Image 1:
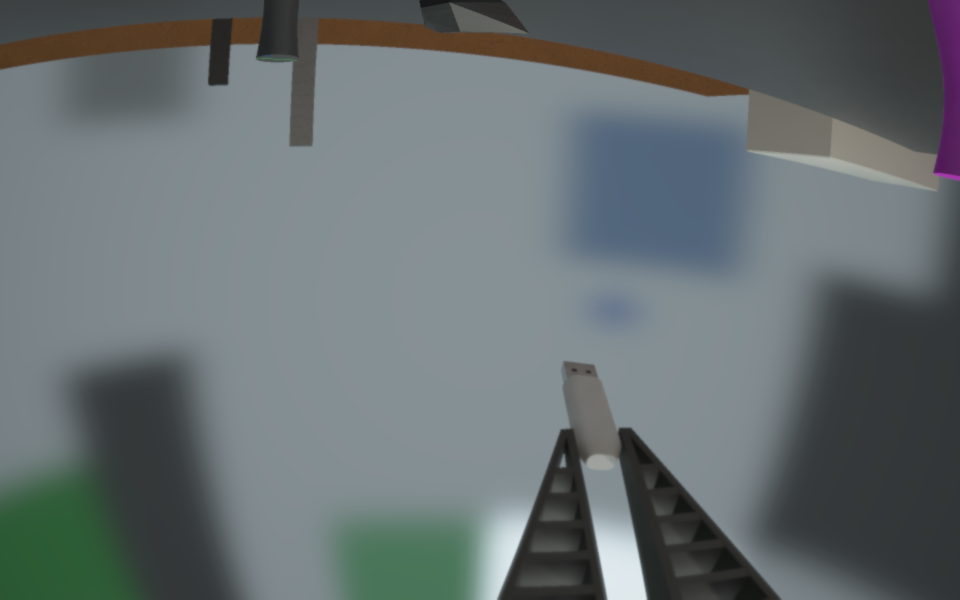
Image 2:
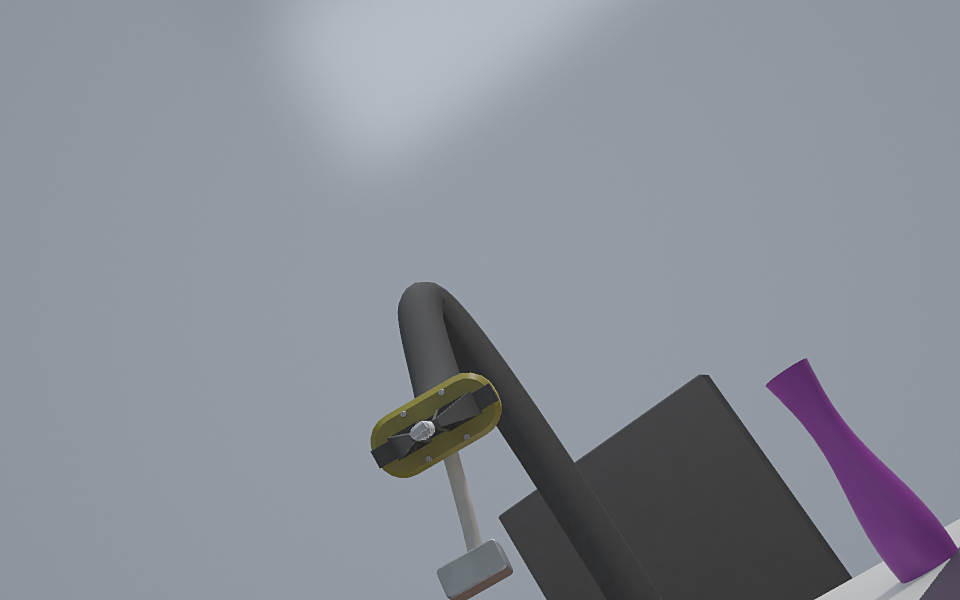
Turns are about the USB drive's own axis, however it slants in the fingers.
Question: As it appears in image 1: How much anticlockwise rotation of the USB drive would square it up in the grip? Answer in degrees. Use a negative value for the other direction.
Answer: 9
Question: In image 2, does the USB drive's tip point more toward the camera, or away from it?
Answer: Toward
